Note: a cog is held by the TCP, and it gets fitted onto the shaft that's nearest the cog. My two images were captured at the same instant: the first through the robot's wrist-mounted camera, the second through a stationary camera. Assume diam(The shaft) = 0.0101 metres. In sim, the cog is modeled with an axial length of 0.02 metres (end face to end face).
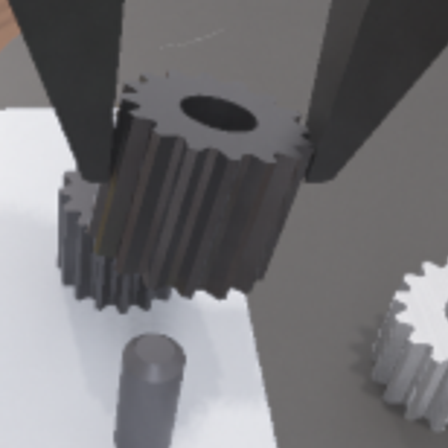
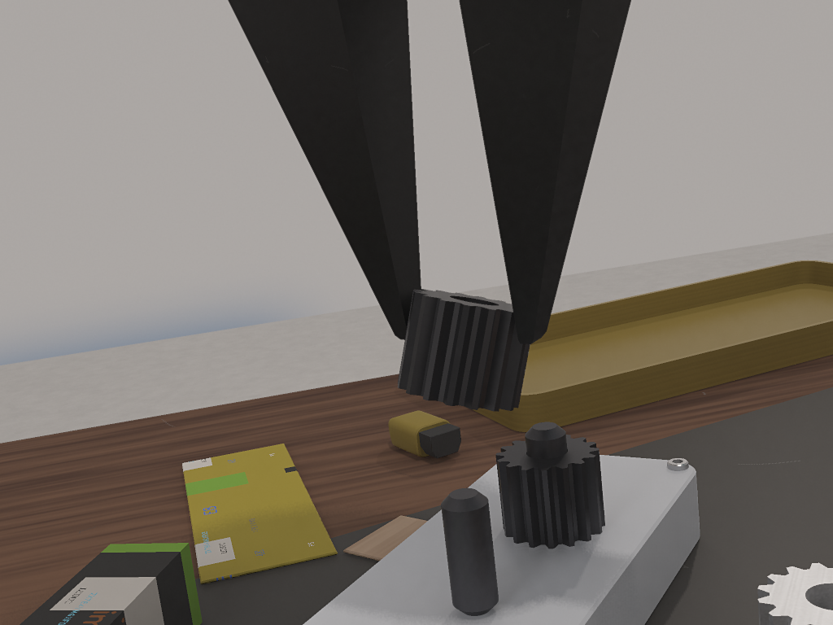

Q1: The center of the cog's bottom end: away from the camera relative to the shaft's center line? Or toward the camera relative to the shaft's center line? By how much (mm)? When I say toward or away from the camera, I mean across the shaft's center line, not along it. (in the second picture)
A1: 0.2 mm toward
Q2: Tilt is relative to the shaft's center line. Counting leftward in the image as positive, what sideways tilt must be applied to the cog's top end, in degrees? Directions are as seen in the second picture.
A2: 16°
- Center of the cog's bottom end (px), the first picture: (176, 247)
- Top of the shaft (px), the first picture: (155, 349)
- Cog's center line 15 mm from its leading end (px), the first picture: (207, 149)
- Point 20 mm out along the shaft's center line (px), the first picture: (168, 257)
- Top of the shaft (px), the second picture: (463, 493)
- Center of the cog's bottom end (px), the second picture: (457, 395)
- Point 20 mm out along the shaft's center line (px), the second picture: (453, 403)
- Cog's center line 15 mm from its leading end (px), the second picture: (470, 324)
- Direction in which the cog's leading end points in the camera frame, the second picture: [-0.17, 0.98, 0.11]
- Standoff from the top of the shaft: 21.7 mm
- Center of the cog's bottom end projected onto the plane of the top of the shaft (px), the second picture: (468, 493)
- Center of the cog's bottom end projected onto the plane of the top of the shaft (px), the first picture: (161, 347)
